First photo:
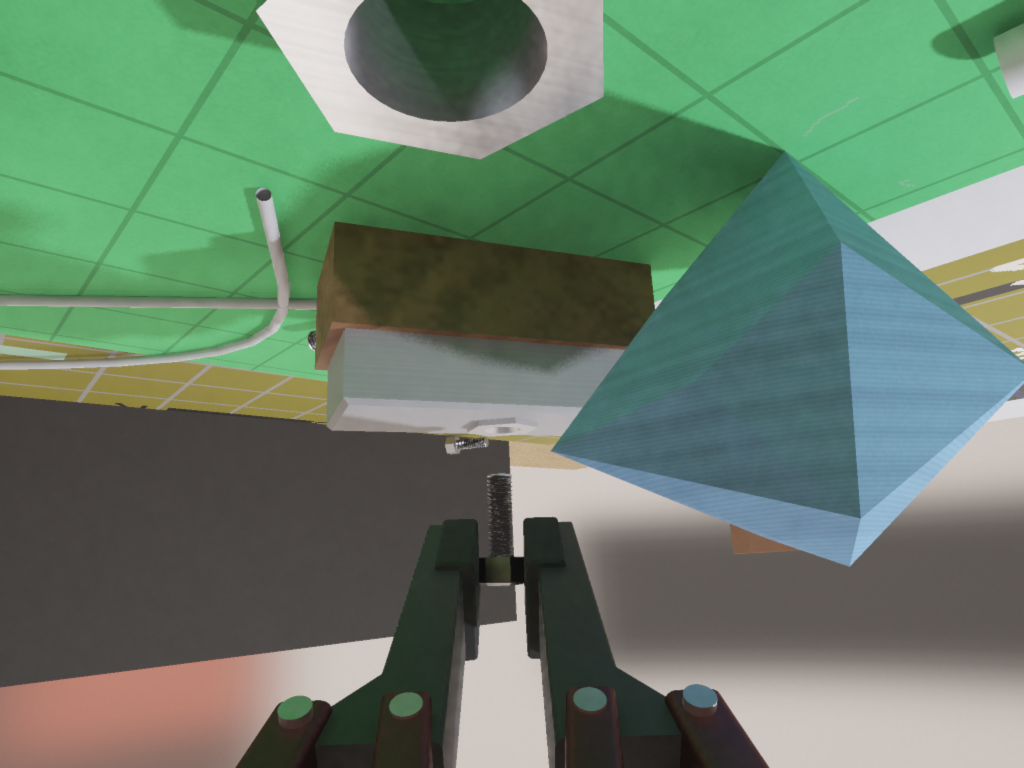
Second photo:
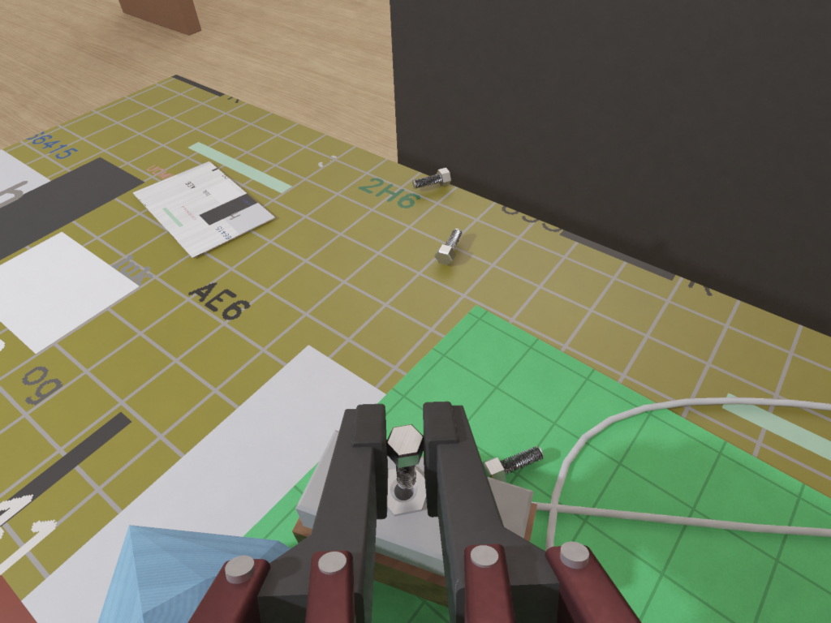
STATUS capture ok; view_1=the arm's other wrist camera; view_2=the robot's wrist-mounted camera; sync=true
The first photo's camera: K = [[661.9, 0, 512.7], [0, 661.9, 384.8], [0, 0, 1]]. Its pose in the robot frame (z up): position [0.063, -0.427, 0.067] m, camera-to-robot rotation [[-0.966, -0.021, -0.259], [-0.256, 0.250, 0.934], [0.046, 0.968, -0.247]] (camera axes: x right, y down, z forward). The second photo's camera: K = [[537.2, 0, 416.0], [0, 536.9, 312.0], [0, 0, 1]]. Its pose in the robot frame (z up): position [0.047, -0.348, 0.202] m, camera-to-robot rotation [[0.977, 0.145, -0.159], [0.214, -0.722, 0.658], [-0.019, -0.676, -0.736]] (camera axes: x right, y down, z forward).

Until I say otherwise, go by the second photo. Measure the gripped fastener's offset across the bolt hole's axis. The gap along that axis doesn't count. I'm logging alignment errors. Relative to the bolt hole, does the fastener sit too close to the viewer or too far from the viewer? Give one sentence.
It sits too close to the viewer.
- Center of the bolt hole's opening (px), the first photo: (502, 430)
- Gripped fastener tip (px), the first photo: (499, 475)
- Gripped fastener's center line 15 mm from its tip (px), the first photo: (500, 542)
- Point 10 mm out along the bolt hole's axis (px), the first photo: (504, 472)
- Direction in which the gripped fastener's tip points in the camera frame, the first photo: [-0.03, -0.97, 0.25]
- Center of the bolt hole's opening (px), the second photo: (403, 489)
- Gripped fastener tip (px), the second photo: (406, 480)
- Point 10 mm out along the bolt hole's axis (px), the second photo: (402, 474)
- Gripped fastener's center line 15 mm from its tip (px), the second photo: (405, 456)
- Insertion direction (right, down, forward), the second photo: [0.02, 0.68, 0.74]
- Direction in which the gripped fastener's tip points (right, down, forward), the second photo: [0.00, 0.68, 0.74]
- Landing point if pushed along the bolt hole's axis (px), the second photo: (407, 495)
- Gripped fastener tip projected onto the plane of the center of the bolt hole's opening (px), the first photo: (497, 428)
